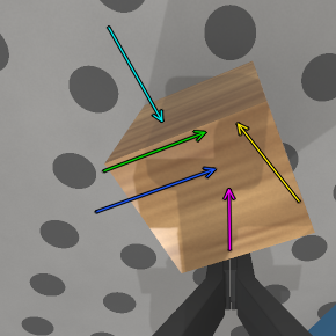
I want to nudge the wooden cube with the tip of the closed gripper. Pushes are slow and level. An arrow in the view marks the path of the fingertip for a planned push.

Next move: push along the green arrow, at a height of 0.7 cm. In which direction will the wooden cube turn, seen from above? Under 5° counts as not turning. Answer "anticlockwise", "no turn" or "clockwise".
clockwise
